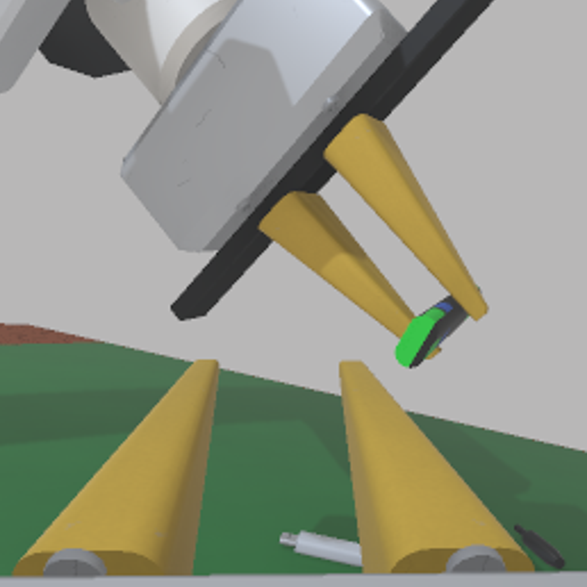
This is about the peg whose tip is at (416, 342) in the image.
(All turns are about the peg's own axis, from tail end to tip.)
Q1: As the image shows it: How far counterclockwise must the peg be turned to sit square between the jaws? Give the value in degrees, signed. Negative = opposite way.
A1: -18
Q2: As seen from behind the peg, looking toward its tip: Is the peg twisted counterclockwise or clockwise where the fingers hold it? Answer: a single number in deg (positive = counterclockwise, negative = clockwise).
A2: -18
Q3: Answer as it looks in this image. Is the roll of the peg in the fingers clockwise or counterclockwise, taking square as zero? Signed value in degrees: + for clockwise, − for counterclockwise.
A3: -18
